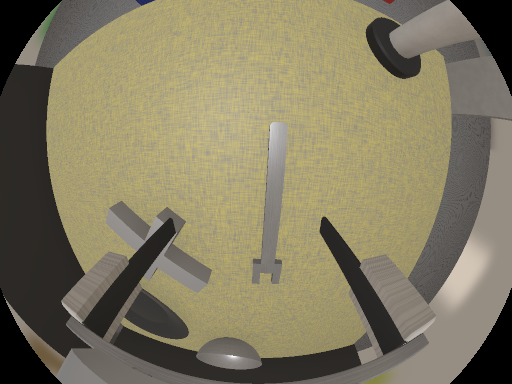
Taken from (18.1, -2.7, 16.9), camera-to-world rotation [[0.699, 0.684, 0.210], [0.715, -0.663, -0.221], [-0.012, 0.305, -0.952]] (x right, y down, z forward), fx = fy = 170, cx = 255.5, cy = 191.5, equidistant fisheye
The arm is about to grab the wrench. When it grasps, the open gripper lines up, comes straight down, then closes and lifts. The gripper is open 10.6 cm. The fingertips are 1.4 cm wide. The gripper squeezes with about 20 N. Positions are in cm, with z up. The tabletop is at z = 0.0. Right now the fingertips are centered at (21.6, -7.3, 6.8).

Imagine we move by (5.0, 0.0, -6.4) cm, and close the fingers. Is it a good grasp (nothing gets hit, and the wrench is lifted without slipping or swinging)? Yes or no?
Yes

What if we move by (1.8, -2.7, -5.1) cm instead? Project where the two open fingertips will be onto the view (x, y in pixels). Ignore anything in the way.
(194, 229) and (293, 229)

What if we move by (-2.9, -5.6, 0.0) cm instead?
(125, 237) and (235, 247)

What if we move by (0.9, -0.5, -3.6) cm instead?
(195, 217) and (309, 216)

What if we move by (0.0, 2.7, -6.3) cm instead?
(216, 180) and (319, 178)
